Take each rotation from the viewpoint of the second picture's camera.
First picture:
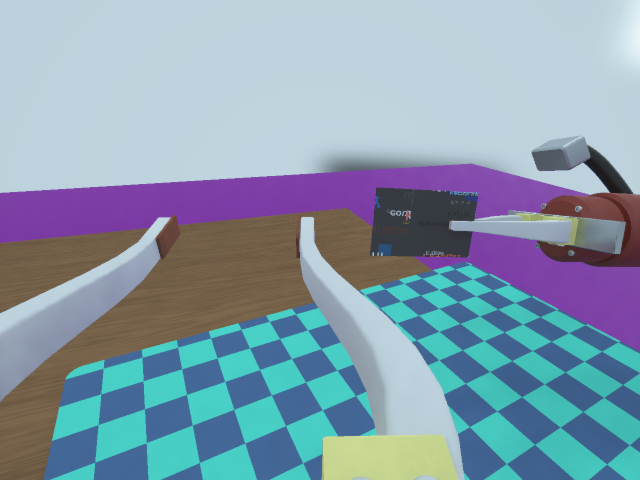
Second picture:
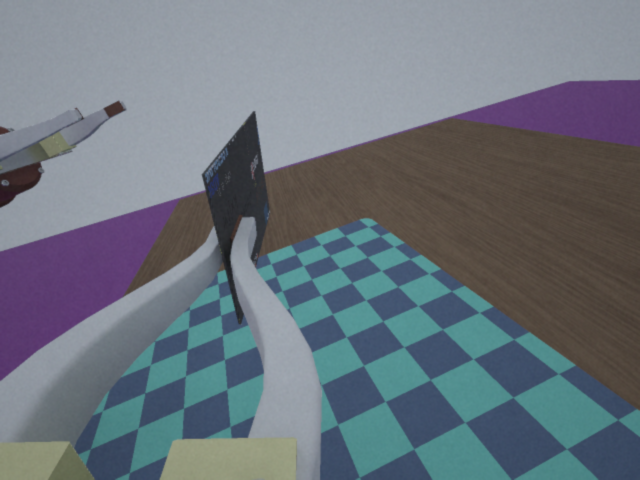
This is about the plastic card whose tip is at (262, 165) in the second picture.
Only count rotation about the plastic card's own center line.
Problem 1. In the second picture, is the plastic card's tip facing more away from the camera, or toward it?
away
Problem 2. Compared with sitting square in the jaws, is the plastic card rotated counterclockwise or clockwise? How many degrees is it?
4° counterclockwise
